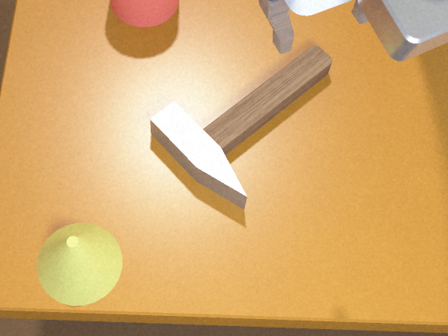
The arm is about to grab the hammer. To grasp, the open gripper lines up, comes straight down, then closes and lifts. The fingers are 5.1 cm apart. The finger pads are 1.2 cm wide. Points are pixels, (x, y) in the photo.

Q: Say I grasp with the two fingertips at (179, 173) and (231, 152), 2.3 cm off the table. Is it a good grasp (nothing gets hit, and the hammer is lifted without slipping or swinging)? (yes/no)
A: yes
